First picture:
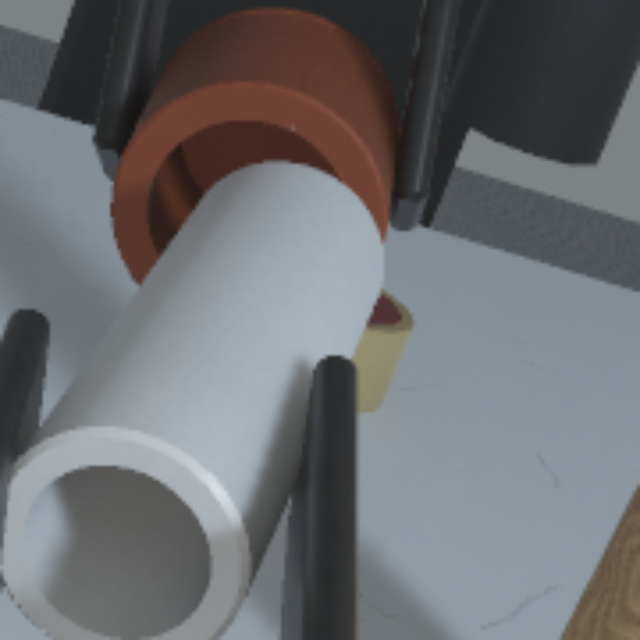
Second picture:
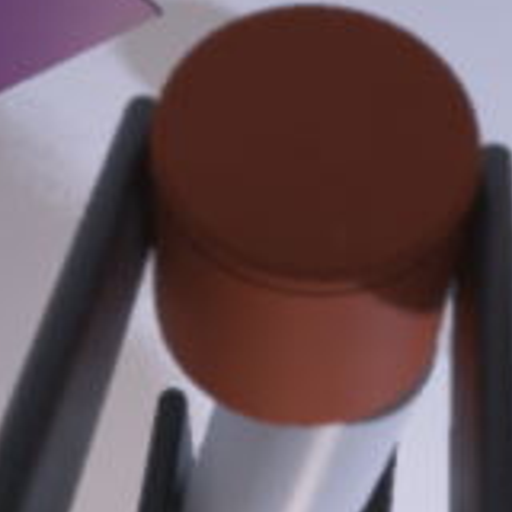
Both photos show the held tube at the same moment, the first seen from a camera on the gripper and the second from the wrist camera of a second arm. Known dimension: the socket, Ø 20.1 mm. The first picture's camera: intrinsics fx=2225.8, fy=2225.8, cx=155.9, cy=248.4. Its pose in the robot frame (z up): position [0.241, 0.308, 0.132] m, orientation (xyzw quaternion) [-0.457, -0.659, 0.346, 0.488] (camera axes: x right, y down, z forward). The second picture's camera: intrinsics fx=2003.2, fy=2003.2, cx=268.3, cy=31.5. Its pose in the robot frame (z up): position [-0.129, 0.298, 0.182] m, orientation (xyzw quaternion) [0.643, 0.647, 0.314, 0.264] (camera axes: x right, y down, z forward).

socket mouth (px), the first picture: (247, 216)
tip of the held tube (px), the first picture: (284, 258)
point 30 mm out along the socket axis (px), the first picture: (210, 338)
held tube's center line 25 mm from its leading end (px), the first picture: (225, 361)
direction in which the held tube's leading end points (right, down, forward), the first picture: [0.25, -0.35, 0.90]
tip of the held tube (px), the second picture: (340, 331)
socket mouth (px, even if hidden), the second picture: (299, 294)
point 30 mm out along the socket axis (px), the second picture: (284, 426)
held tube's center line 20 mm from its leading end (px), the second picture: (307, 412)
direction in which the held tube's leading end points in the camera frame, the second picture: [0.15, -0.55, -0.82]
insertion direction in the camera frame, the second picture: [0.04, -0.58, -0.82]
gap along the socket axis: 7.6 mm
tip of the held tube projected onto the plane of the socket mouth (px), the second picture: (346, 295)
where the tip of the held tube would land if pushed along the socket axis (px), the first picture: (291, 229)
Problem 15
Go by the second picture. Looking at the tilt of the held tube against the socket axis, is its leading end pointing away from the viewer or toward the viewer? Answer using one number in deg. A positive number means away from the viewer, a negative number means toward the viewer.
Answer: 0
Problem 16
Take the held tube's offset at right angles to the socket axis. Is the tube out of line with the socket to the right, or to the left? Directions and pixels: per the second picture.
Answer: right
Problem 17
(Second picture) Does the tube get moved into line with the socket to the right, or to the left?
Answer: left
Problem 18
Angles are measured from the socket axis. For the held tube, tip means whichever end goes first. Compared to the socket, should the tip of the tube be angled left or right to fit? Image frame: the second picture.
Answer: Left.
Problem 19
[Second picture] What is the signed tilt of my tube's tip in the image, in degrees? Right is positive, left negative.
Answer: 6°
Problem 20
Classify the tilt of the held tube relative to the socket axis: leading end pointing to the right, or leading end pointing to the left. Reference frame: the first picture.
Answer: right
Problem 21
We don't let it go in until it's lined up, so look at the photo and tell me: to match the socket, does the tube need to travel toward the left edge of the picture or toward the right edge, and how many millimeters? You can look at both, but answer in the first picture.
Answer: Toward the left edge, 4.5 mm
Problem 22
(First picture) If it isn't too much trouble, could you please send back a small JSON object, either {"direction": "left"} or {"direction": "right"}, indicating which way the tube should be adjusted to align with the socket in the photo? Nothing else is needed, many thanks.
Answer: {"direction": "left"}
